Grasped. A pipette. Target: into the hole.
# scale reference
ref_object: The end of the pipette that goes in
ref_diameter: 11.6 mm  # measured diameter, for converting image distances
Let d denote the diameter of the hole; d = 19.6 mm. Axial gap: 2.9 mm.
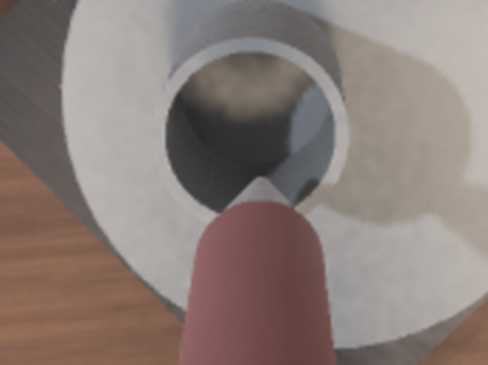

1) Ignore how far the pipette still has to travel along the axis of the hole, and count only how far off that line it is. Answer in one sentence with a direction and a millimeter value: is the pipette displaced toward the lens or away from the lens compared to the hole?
It is displaced 4.8 mm away from the lens.

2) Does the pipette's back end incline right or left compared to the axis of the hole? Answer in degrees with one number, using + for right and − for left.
1

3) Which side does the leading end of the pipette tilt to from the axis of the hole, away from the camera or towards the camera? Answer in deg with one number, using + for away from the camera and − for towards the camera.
0

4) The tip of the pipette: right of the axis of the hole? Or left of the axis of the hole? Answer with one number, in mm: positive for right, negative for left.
1.8

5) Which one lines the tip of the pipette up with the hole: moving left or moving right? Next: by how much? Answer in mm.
Left, 1.8 mm
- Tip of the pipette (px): (260, 187)
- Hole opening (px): (250, 135)
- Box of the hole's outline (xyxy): [165, 52, 335, 218]
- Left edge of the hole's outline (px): (165, 127)
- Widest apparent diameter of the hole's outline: 171 px
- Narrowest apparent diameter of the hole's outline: 166 px
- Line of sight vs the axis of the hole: 18°
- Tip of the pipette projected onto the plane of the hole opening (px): (261, 178)
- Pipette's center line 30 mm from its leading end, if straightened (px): (250, 311)
